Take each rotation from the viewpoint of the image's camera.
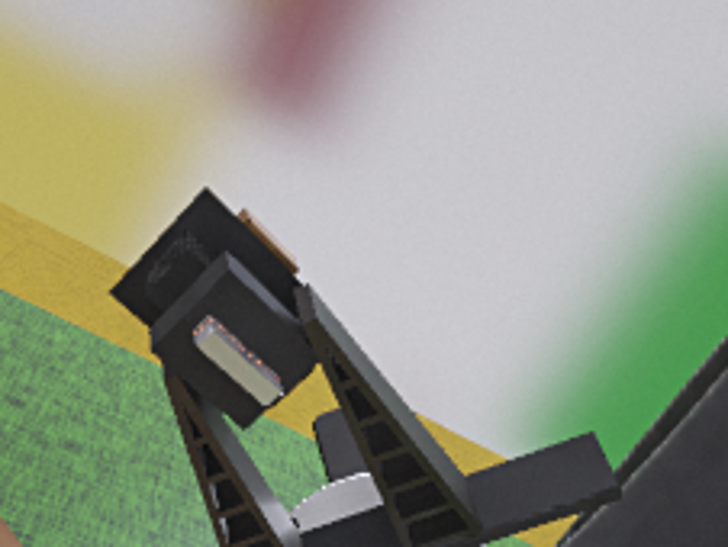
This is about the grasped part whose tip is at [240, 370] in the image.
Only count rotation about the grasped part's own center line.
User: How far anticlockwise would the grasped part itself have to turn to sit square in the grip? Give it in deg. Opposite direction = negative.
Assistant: -20.7

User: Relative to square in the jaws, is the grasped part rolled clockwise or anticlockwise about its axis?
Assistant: Anticlockwise

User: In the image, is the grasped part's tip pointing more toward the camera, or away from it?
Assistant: Toward
